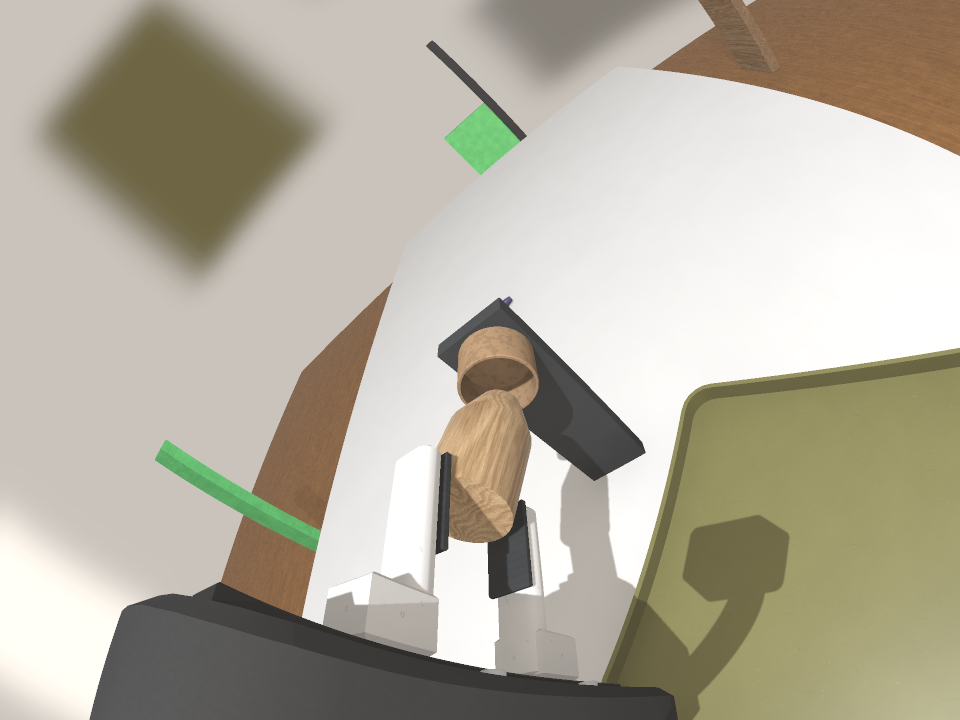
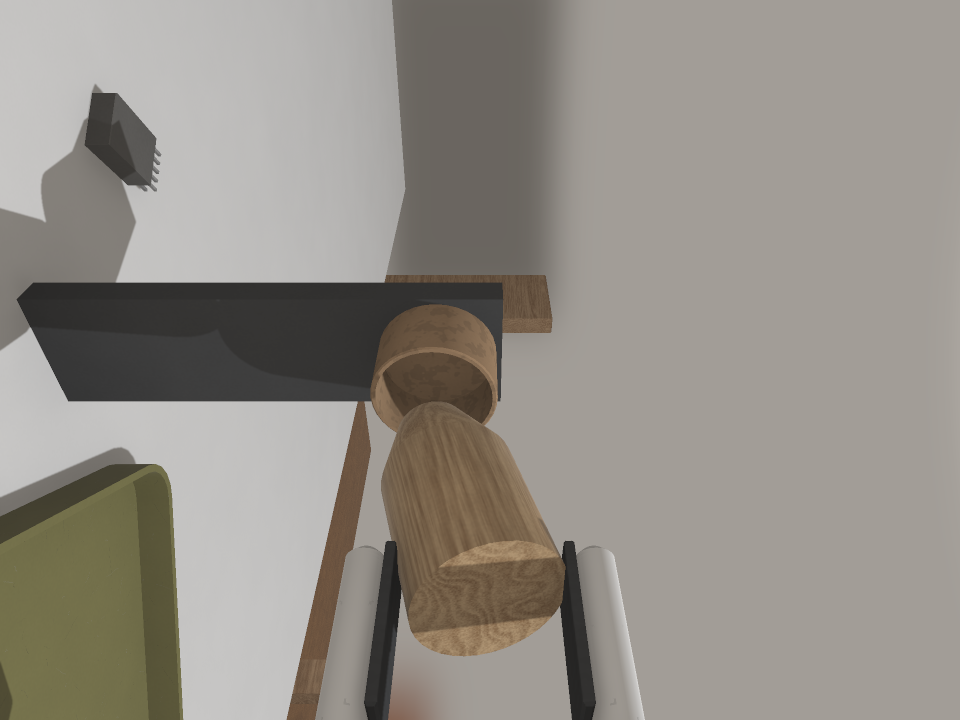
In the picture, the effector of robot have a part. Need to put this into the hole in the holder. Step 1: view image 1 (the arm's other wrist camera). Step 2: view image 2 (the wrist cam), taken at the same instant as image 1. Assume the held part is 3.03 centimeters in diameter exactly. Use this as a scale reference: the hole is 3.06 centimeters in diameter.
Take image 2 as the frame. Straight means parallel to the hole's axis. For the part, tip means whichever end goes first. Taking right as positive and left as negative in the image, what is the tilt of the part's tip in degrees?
-14°
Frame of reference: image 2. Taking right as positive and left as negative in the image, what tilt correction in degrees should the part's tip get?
14°
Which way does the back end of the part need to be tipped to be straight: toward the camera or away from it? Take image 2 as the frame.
The back end needs to be tipped away from the camera.
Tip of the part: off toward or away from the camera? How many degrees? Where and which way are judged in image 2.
Away, 8°
